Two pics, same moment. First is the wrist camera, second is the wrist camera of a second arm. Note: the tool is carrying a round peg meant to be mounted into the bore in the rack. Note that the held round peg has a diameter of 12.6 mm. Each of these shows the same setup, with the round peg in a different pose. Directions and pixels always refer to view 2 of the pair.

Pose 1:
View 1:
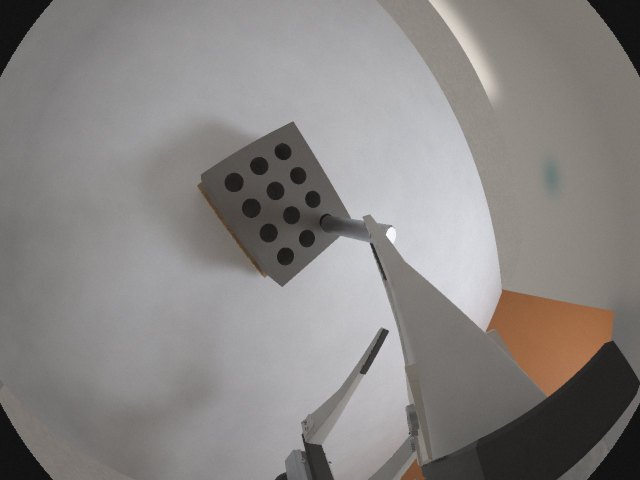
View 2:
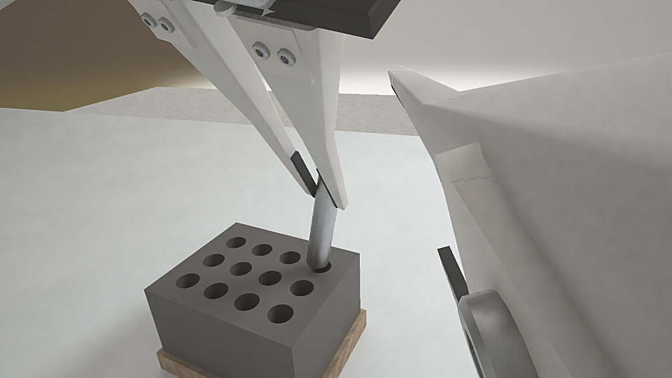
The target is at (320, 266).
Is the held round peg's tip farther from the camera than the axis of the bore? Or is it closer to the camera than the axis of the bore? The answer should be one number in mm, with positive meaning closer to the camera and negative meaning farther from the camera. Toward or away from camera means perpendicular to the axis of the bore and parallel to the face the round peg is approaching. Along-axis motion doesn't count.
2

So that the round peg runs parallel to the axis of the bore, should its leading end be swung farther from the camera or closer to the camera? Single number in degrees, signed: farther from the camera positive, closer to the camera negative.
-2

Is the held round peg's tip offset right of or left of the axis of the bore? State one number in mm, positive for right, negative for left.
-2
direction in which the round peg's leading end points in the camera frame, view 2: [-0.15, 0.88, 0.45]

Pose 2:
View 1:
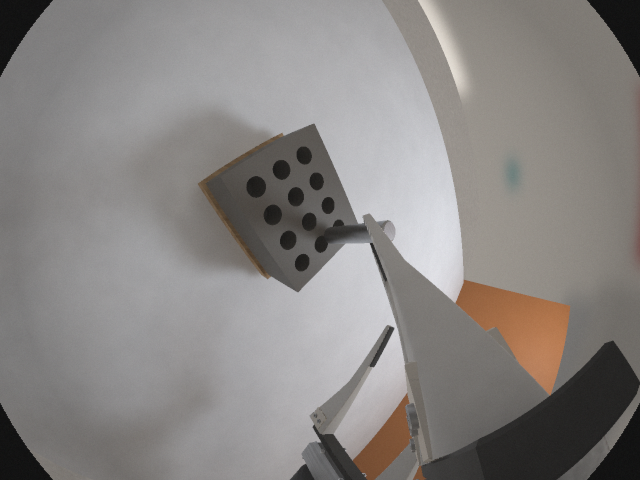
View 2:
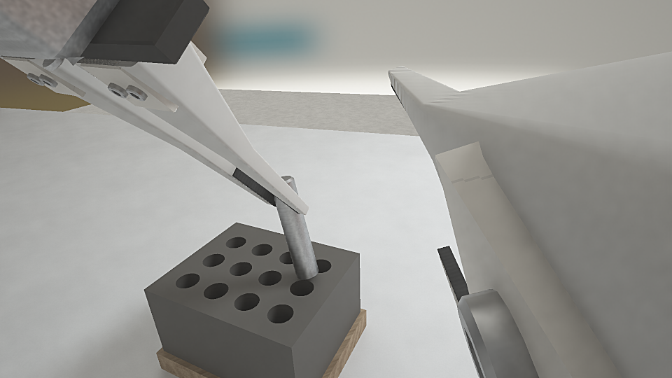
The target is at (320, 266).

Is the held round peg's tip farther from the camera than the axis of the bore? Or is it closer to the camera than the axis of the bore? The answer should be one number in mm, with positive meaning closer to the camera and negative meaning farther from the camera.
9

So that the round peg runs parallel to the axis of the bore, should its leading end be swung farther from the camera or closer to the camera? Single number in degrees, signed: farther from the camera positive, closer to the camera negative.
8

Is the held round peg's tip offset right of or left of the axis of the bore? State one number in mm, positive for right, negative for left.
-7
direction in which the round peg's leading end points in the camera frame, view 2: [0.22, 0.92, 0.32]

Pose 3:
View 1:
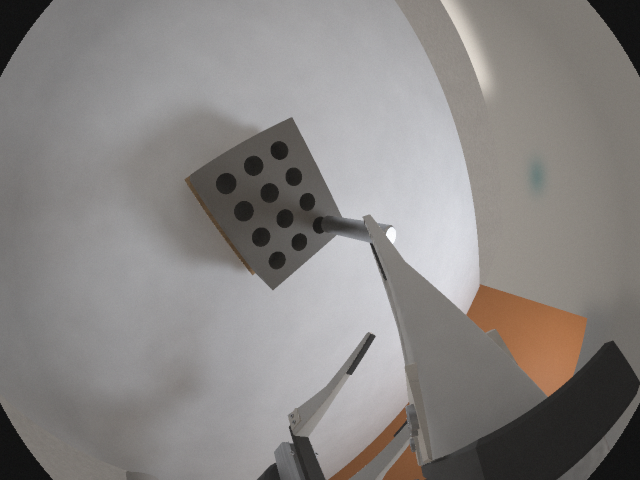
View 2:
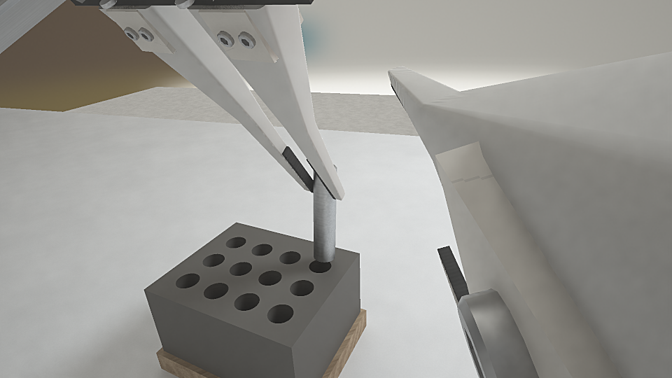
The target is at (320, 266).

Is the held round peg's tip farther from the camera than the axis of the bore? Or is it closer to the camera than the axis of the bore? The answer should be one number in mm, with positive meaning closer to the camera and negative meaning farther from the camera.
-3

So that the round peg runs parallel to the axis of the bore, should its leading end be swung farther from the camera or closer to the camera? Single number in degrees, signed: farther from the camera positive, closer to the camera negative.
2

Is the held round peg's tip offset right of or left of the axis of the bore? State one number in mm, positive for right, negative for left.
3
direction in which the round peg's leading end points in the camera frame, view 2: [-0.02, 0.92, 0.40]

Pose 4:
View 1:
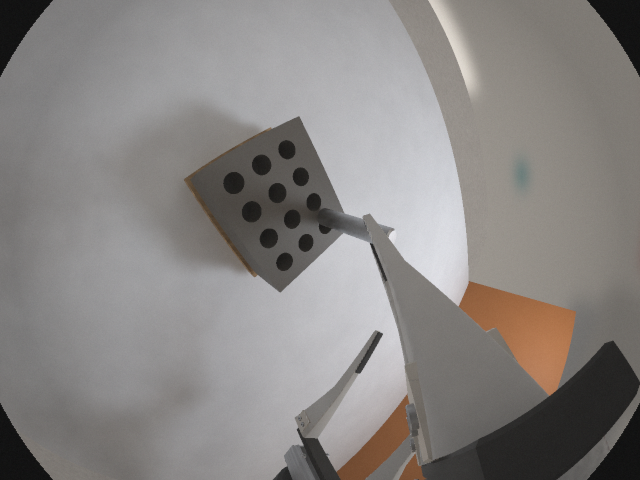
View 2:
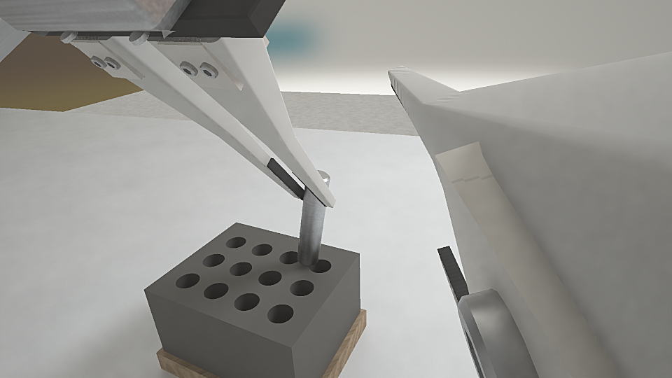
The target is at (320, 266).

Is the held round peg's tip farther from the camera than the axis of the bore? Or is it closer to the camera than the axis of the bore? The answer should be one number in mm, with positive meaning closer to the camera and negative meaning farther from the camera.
-5

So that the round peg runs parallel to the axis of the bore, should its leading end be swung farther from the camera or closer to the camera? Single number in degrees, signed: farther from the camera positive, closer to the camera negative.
-4

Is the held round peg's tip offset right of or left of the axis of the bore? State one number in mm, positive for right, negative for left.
-7
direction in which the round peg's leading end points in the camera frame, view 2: [-0.13, 0.86, 0.48]

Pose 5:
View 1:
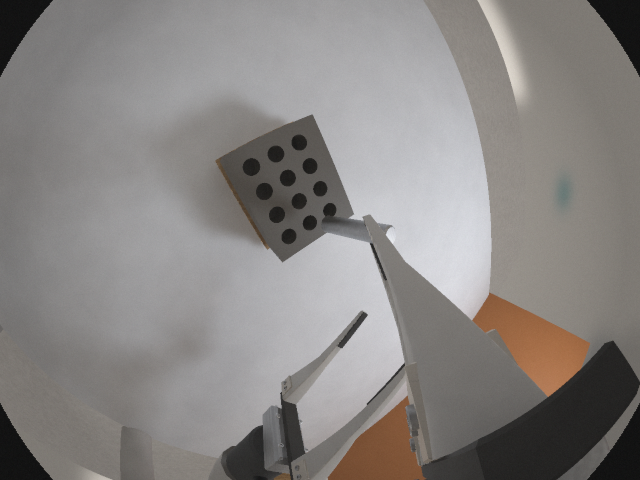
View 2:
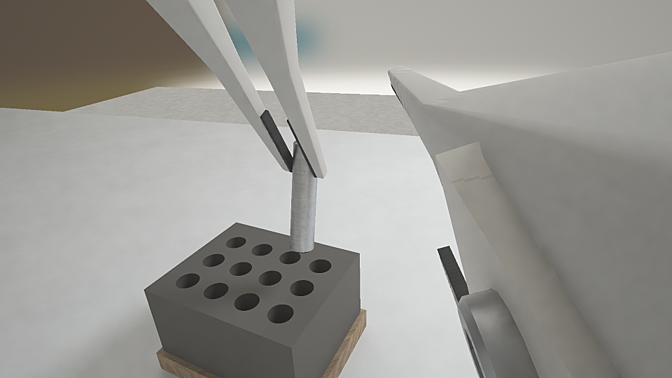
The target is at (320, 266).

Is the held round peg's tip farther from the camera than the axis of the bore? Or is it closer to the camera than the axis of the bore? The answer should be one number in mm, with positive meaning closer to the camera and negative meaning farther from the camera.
12

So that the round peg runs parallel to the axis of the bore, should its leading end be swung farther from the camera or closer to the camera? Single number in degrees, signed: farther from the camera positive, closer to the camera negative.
9

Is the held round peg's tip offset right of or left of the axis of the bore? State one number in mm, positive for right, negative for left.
-9
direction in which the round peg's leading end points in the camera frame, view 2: [-0.07, 0.96, 0.28]
